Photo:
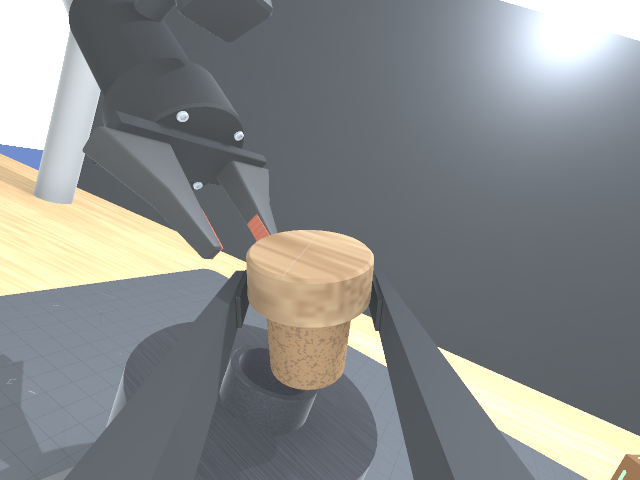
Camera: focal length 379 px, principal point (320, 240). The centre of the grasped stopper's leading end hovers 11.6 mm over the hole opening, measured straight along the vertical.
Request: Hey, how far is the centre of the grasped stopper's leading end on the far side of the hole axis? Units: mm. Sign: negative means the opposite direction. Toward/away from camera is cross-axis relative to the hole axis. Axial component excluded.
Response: -8.0
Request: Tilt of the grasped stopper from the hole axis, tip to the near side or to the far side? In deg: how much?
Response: Far side, 13.9°
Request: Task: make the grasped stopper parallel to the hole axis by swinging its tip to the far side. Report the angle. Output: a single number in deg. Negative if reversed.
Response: -13.9
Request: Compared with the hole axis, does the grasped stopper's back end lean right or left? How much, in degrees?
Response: Left, 17.1°
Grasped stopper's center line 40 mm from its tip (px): (310, 256)
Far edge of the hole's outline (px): (284, 353)
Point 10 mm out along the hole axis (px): (285, 346)
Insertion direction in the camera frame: [-0.36, 0.92, 0.17]
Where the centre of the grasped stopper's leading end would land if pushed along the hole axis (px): (296, 391)
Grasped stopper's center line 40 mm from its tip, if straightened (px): (350, 257)
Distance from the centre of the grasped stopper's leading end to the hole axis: 12.4 mm
